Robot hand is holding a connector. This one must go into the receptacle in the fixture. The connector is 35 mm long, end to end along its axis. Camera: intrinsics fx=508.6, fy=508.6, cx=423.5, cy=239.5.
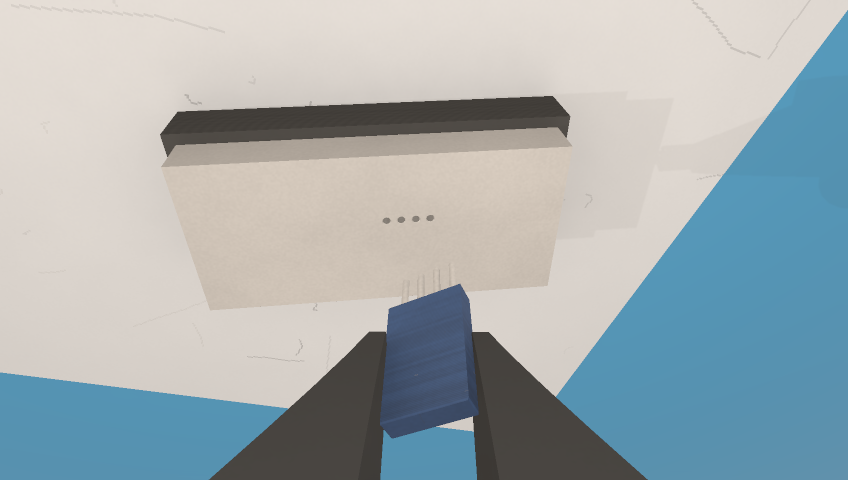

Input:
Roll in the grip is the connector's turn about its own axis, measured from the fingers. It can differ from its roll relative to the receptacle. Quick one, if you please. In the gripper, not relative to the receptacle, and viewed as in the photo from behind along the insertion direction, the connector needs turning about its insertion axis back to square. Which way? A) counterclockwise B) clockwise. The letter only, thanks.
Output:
B
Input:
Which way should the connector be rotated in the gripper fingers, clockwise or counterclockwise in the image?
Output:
Clockwise
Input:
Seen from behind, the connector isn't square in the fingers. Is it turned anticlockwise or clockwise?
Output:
anticlockwise
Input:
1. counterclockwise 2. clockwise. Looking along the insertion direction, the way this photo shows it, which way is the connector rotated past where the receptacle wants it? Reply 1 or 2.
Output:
1
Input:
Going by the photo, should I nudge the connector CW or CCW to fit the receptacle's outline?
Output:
Nudge it 25° CW.
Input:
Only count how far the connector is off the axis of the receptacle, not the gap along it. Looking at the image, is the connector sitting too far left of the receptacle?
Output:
No
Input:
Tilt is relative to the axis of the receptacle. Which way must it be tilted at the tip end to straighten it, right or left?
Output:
left
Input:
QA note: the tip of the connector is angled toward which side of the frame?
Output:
Right
